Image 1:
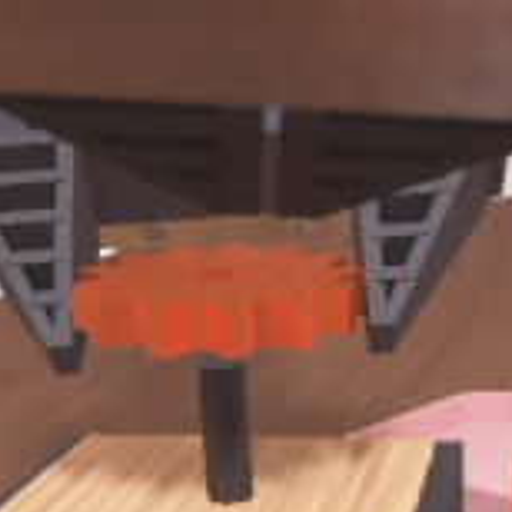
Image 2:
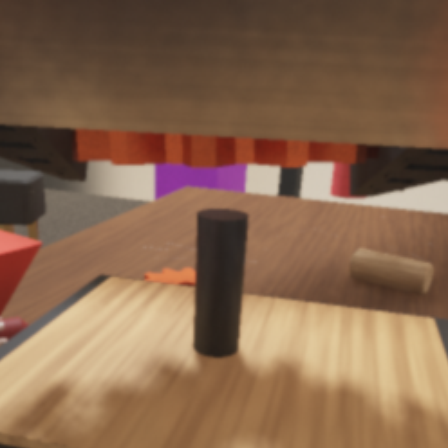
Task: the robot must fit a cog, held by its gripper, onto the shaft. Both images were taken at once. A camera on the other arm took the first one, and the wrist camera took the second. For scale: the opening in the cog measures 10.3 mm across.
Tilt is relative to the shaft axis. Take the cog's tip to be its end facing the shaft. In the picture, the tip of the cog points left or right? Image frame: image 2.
right

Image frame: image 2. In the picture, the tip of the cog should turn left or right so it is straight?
left

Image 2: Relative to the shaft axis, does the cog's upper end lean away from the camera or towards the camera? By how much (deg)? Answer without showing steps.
away, 3°

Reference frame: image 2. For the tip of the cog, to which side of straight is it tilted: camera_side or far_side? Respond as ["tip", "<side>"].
["tip", "camera_side"]

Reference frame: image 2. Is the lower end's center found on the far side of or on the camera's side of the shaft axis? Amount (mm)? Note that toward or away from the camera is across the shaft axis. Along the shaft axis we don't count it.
far side, 3.8 mm

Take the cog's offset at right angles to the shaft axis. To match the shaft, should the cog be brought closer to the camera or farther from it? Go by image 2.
Closer
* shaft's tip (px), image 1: (220, 363)
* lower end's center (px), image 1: (218, 316)
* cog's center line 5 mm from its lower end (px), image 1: (217, 291)
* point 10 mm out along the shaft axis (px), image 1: (217, 315)
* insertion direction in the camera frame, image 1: [0.07, 0.93, 0.36]
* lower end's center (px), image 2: (223, 155)
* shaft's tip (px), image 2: (223, 214)
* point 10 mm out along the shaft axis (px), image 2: (225, 161)
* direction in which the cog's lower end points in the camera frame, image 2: [0.00, 0.93, 0.36]
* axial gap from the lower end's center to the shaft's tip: 10.5 mm
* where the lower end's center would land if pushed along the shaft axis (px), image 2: (220, 209)
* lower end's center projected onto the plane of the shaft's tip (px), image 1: (222, 367)

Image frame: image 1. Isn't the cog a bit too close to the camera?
Yes

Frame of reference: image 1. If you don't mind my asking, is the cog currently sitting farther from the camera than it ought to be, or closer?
closer
